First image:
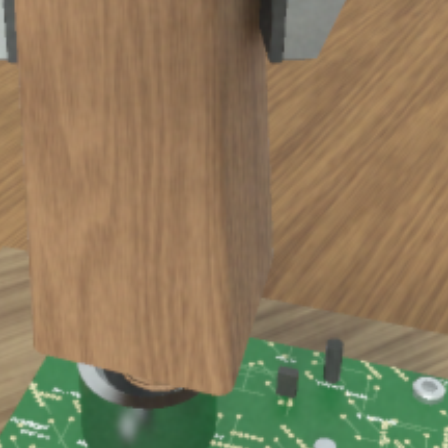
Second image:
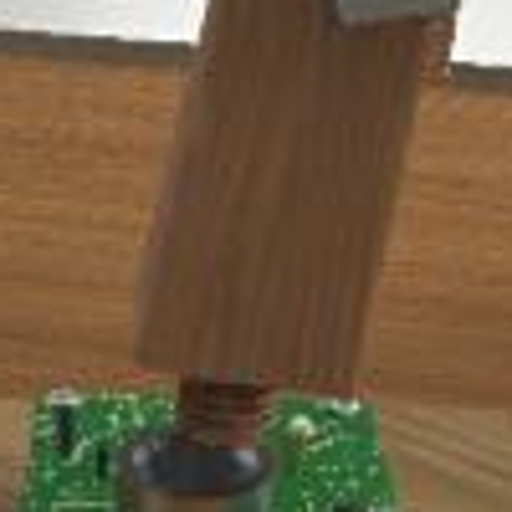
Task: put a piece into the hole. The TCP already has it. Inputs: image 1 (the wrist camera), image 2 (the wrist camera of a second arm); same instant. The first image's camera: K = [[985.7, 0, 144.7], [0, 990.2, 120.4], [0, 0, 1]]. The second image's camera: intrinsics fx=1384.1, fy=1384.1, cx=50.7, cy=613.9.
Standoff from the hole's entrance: 4.3 mm
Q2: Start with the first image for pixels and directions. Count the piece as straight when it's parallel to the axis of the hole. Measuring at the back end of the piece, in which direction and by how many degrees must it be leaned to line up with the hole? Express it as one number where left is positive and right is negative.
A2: -2°
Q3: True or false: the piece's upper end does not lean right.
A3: true
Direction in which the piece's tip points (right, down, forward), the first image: [0.04, 0.80, 0.60]
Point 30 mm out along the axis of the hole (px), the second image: [207, 278]
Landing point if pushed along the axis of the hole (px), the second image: [217, 449]
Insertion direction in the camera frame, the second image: [0.00, 0.82, 0.58]
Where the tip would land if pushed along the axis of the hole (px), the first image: [160, 374]
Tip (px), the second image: [219, 425]
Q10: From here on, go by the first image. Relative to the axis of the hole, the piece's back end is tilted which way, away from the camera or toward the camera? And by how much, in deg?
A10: Toward, 8°
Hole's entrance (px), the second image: [195, 459]
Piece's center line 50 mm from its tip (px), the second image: [294, 104]
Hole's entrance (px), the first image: [148, 356]
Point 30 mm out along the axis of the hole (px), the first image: [146, 218]
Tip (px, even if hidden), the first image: [160, 356]
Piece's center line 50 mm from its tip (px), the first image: [150, 127]
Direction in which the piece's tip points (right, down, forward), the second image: [-0.14, 0.81, 0.57]
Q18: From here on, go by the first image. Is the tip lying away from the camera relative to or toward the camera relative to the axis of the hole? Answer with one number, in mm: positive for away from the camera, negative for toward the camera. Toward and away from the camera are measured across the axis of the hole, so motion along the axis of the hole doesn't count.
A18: -4.6
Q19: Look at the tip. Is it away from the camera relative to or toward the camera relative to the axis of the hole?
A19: Toward
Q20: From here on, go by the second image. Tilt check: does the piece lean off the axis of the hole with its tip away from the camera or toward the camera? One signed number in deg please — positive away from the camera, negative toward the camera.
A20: -1
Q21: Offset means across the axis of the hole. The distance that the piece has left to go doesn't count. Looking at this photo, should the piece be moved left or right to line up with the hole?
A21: It should be moved left.
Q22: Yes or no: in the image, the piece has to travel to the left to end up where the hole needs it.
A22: Yes
